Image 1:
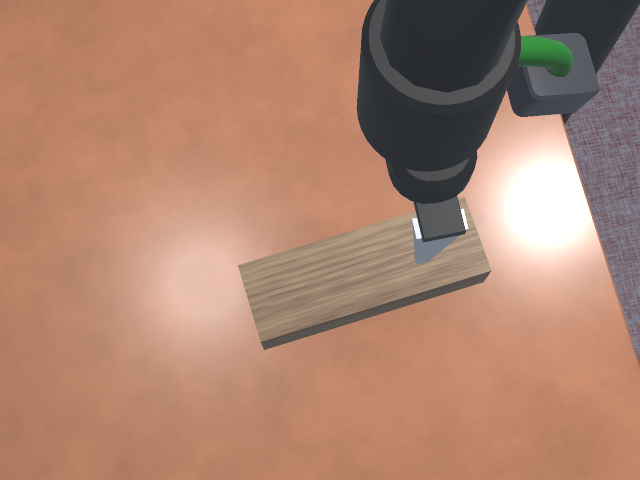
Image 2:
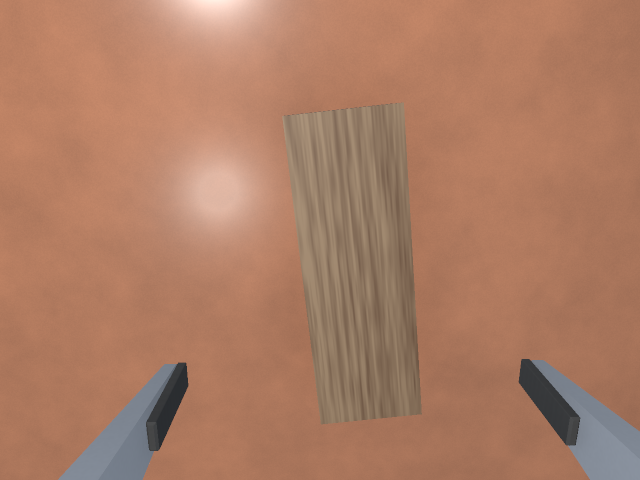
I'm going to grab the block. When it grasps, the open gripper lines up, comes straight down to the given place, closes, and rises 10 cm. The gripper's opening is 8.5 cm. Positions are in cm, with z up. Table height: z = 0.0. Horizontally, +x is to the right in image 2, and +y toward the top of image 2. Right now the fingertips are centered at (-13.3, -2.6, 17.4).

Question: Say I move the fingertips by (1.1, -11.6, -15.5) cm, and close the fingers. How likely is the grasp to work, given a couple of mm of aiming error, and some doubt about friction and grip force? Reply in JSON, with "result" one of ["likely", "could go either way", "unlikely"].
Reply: {"result": "unlikely"}
